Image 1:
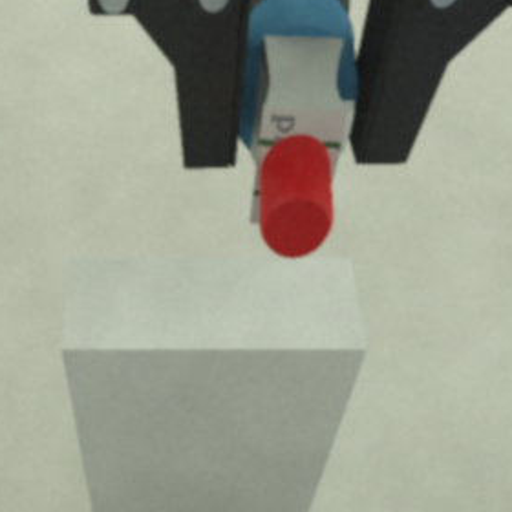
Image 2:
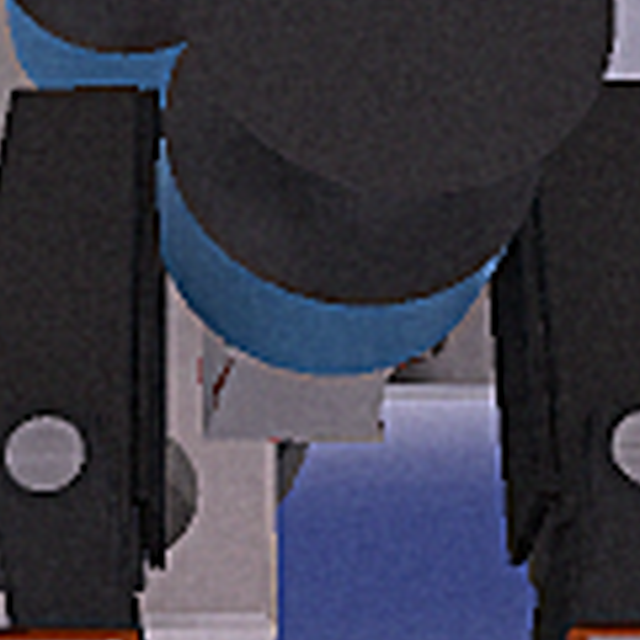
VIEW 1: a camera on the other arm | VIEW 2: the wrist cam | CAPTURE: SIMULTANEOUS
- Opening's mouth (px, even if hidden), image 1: (227, 335)
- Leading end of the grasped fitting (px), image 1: (296, 229)
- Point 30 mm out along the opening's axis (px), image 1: (220, 203)
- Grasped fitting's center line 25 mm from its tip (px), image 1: (294, 134)
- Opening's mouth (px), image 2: (127, 491)
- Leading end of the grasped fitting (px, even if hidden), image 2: (269, 377)
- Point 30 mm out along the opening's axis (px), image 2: (118, 382)
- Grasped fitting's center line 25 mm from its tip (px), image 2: (307, 267)
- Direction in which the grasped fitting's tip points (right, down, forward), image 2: [-0.08, 0.40, 0.91]
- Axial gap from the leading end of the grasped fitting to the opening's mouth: 26 mm
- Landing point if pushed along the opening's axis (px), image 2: (258, 473)
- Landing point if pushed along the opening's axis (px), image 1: (311, 346)

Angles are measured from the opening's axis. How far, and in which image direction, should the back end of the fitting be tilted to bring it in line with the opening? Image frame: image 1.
4° to the left

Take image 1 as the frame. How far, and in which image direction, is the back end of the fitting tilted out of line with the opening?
4° to the right

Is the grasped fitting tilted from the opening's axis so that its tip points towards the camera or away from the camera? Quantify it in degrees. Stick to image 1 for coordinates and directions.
1° away

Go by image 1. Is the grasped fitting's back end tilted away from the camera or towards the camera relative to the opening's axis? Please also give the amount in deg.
1° towards

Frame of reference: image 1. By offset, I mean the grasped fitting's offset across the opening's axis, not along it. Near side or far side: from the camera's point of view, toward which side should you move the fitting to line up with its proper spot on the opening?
Near side

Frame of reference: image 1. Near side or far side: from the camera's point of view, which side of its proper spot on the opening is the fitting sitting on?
Far side
